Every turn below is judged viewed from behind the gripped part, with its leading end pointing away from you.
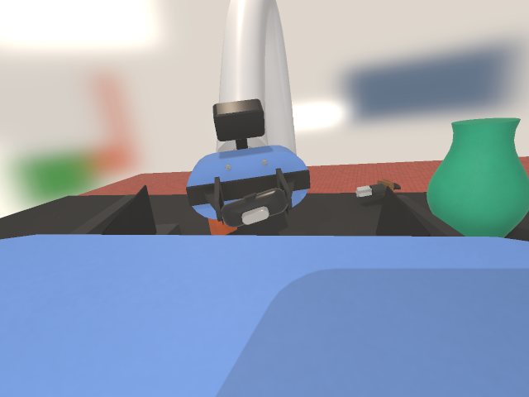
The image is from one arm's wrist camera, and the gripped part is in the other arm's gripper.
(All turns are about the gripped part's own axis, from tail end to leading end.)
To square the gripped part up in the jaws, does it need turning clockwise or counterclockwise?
Counterclockwise
